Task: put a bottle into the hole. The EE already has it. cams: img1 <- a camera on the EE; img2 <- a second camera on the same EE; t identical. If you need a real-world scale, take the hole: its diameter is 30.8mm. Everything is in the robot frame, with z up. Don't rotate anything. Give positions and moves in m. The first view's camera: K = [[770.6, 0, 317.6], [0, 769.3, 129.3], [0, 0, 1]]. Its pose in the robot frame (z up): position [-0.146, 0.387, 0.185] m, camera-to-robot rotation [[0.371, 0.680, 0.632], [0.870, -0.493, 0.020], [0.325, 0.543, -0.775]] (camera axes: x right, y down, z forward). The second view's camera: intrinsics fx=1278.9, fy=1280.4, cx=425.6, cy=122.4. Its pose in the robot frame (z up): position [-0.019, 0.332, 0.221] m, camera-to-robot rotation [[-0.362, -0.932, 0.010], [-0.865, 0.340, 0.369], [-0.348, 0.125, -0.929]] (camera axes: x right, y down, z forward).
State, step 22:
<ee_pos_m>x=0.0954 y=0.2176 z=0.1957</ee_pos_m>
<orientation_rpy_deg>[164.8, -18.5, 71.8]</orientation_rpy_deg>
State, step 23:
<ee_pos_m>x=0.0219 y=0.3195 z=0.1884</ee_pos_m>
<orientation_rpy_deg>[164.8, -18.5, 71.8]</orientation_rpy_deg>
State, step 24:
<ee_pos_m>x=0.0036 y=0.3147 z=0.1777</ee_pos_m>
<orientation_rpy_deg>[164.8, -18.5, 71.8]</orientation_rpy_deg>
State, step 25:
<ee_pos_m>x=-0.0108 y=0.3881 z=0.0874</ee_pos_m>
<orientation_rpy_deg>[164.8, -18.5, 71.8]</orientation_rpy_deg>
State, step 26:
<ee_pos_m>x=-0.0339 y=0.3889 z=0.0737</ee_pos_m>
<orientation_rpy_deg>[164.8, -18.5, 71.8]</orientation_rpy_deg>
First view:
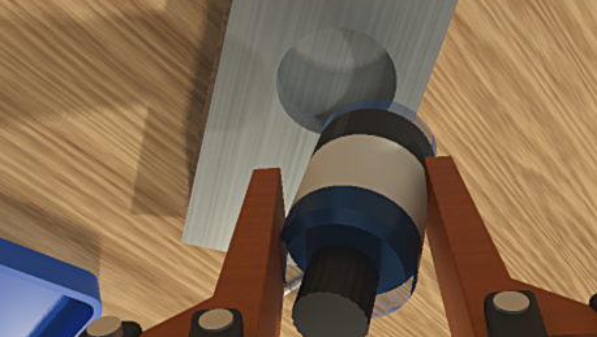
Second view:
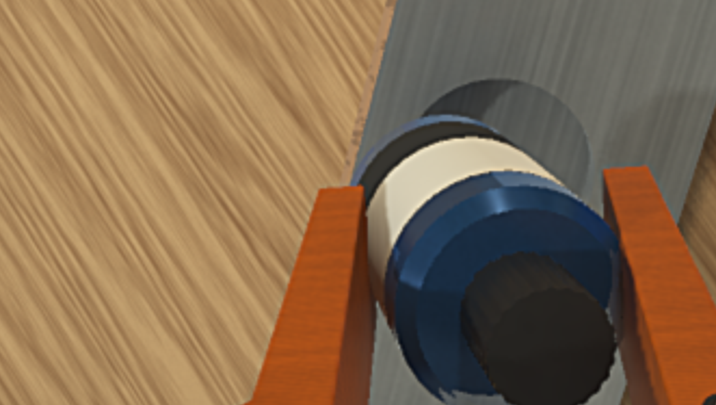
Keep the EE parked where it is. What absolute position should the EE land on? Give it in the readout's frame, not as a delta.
x=-0.0339 y=0.3889 z=0.0737
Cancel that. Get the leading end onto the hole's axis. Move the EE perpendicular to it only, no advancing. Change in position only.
x=-0.0055 y=-0.0069 z=-0.0032
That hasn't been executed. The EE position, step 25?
x=-0.0108 y=0.3881 z=0.0874
